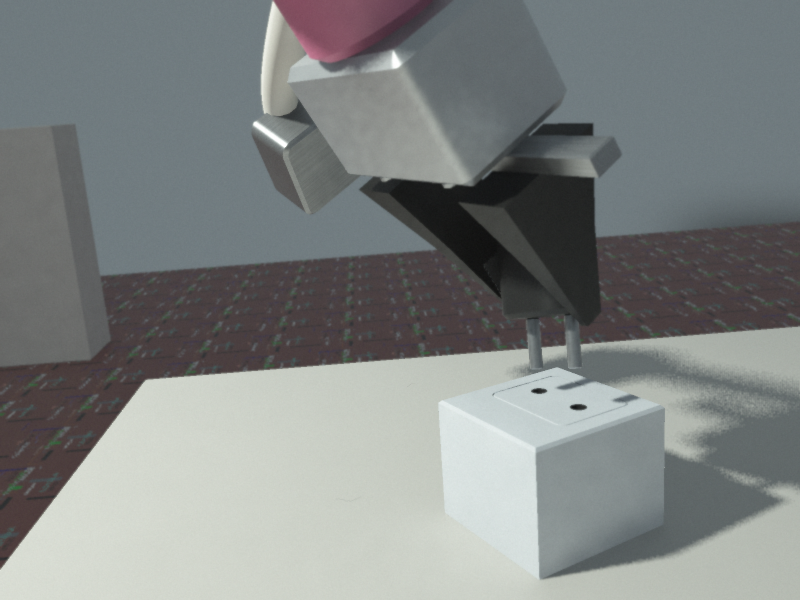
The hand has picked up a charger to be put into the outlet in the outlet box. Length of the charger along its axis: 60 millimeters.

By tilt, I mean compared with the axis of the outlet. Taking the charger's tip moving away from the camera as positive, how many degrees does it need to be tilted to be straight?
17°
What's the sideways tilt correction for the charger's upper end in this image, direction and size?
Right, 4°
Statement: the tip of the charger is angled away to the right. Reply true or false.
true
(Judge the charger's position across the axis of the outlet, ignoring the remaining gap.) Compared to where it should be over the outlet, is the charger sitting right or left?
left
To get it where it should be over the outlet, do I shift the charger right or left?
right
